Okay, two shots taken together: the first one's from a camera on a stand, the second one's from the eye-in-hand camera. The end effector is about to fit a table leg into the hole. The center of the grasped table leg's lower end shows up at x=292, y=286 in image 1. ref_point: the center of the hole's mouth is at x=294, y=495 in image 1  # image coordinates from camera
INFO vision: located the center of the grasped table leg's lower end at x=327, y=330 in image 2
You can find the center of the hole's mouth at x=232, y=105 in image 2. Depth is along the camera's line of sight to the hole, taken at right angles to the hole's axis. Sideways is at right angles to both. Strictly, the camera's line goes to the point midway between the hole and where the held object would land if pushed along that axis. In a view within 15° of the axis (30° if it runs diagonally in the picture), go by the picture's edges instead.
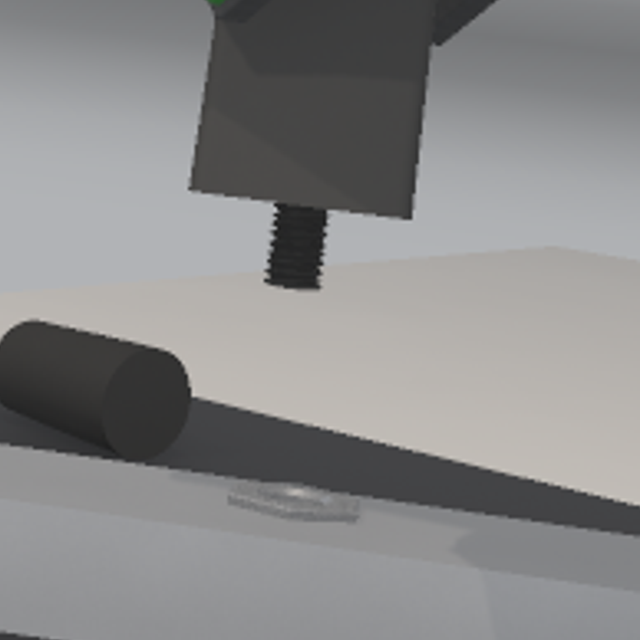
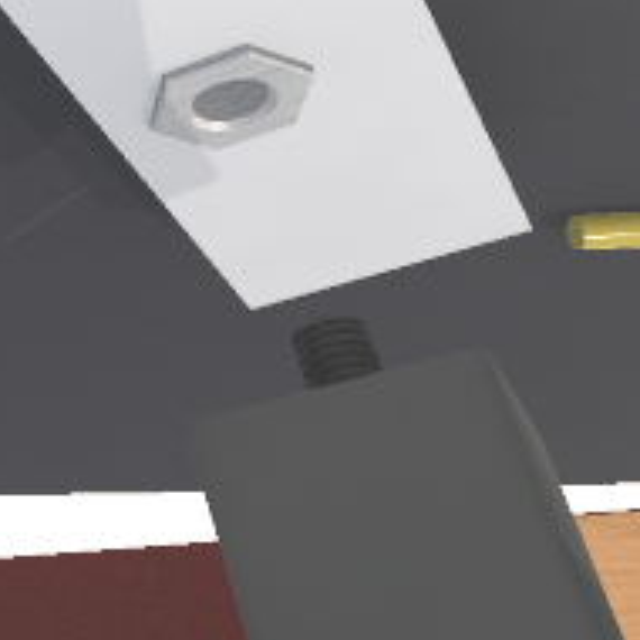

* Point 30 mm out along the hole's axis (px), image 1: x=325, y=277
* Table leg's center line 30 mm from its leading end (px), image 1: x=321, y=62
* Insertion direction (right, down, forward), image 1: [-0.13, 0.98, 0.13]
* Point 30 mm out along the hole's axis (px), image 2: x=309, y=332
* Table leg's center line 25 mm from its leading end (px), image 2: x=412, y=567
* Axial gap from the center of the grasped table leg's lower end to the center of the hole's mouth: 28.3 mm
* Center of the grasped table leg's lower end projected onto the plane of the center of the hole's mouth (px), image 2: x=253, y=118
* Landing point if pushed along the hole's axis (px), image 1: x=263, y=492
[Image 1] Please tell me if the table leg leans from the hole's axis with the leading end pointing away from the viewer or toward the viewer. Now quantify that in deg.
0°
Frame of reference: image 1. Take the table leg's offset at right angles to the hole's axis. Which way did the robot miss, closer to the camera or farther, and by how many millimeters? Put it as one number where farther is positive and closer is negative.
-1.1 mm
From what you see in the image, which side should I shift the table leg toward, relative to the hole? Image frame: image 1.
The right
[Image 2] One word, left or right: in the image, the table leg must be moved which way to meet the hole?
left
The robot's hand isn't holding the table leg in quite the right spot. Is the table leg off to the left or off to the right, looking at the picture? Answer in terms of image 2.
It's off to the right.
